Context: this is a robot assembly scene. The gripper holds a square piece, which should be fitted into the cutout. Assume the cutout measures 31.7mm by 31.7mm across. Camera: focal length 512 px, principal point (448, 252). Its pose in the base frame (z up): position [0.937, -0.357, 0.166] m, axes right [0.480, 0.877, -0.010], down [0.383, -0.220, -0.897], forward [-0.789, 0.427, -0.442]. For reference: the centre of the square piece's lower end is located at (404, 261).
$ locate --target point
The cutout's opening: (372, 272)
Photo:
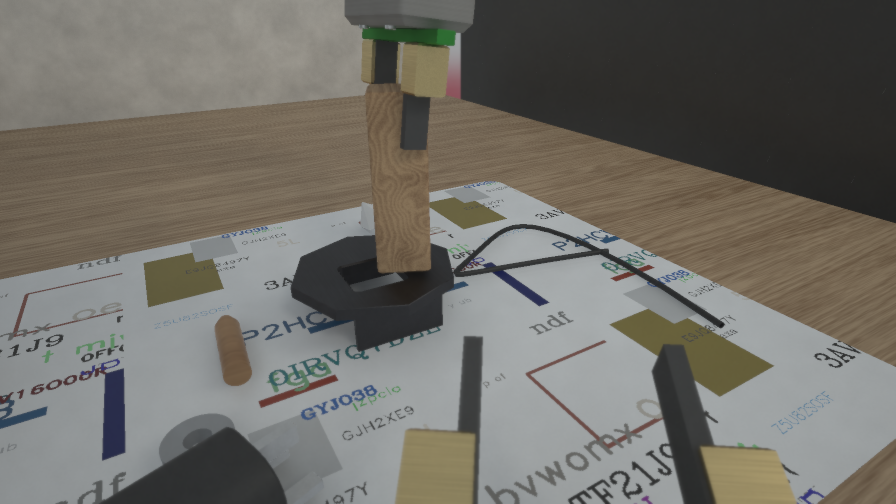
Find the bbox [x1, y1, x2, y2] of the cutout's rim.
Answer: [337, 255, 410, 292]
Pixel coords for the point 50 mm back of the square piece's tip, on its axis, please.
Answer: (400, 178)
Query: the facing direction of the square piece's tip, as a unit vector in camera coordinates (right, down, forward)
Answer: [0.01, 0.90, 0.44]
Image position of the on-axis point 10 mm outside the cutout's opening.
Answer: (371, 256)
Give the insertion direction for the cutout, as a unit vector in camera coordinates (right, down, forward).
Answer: [0.01, 0.90, 0.44]
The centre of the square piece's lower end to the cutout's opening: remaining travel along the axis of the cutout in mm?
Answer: 2 mm
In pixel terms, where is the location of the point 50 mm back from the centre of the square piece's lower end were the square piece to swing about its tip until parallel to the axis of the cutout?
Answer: (399, 178)
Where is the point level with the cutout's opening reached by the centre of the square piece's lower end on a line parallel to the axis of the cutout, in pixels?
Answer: (404, 264)
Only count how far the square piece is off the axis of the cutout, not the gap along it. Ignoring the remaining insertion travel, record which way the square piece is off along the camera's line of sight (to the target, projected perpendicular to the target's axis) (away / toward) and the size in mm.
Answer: Away, 7 mm
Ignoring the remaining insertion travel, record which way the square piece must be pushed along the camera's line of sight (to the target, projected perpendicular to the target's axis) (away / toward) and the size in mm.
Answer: Toward, 7 mm
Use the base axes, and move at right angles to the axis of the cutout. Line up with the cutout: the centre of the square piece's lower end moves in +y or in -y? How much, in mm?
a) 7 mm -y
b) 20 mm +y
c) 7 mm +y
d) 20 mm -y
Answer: d
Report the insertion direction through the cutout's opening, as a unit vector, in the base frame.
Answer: [0.00, 0.00, -1.00]
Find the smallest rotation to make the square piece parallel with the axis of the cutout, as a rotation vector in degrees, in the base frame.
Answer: [0, 0, 0]
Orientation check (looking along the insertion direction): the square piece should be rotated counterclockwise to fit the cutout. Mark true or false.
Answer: True
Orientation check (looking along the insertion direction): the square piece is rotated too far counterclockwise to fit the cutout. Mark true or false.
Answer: False
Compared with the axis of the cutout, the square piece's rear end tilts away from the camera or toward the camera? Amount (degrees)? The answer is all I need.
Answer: 0°
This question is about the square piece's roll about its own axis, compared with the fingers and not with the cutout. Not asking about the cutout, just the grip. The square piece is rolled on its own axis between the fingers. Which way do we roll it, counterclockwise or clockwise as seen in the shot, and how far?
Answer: Counterclockwise, 23°
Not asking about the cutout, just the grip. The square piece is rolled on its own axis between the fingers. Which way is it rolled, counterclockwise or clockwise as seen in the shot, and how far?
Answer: Clockwise, 23°
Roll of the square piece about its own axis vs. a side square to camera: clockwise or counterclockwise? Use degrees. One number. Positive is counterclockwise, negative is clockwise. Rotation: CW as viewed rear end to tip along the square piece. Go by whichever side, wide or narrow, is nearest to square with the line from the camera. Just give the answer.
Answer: 0
